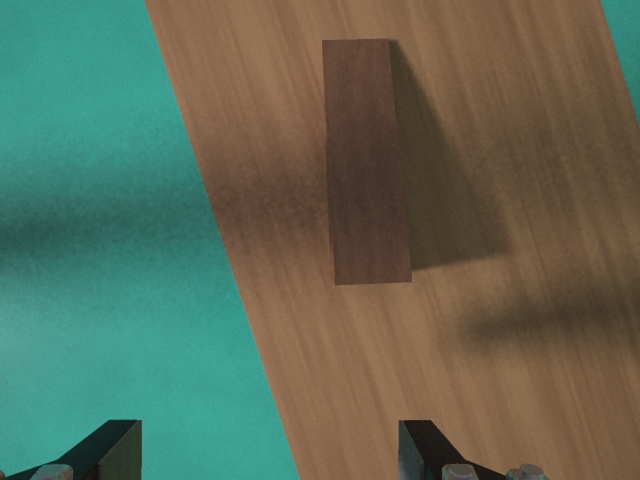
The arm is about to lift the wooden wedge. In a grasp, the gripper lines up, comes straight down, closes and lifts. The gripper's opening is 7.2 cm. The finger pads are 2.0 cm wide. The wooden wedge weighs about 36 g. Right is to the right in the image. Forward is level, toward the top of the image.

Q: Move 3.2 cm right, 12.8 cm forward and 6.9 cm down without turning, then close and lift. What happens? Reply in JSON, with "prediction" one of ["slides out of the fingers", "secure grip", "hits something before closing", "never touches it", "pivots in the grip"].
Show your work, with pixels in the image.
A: Open fingertips: (275, 85) and (437, 89)
Their height above the table: 0.8 cm
Way in: clear.
The fingers overlap it by 0.5 cm from their tips.
Width at the pads: 3.0 cm
Once gripped, the pads press on it about 5° from head-on.
Weight: about 36 g
Center of mass: (362, 189), 4.4 cm horizontally from the middle of where it's gripped
The pads can hold that.
Answer: {"prediction": "secure grip"}

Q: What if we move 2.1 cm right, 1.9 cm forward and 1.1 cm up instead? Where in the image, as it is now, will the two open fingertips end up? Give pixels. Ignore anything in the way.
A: (209, 402) and (488, 403)

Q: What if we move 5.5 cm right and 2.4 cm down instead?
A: (334, 416) and (543, 416)
